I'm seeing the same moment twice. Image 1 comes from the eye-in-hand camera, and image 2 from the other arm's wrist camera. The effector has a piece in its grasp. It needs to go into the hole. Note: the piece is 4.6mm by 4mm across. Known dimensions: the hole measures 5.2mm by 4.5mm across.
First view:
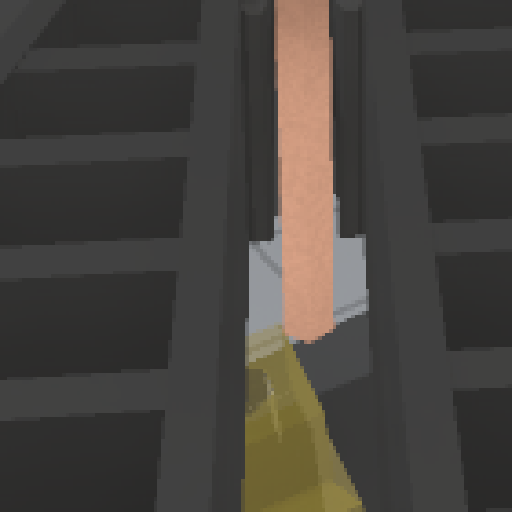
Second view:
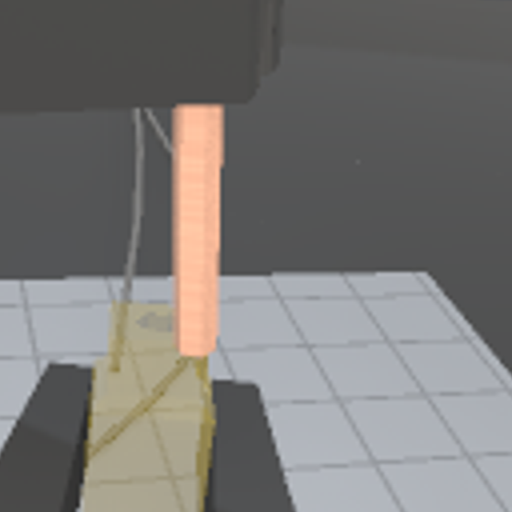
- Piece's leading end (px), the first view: [308, 323]
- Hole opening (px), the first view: [241, 390]
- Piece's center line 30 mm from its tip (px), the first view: [302, 15]
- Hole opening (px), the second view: [158, 322]
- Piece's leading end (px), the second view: [195, 348]
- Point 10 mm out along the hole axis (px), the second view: [167, 237]
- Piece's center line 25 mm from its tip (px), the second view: [198, 119]
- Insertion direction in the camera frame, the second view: [-0.11, 0.92, 0.38]
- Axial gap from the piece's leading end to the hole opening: 0.4 mm
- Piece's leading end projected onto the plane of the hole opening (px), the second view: [194, 351]
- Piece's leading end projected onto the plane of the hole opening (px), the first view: [308, 327]
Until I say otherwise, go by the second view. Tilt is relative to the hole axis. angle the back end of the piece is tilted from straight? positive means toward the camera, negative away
+5°
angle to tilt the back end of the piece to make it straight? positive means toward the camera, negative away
-5°
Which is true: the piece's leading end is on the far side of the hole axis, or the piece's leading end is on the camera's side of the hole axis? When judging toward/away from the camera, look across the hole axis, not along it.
Camera's side
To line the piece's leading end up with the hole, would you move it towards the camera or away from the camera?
Away
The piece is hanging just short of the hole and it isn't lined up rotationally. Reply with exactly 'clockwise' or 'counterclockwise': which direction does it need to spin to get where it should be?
counterclockwise
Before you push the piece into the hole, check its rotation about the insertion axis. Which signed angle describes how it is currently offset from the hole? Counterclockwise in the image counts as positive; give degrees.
-16°
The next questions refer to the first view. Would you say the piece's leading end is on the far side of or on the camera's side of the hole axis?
Far side
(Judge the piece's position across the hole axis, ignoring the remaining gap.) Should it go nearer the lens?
Yes
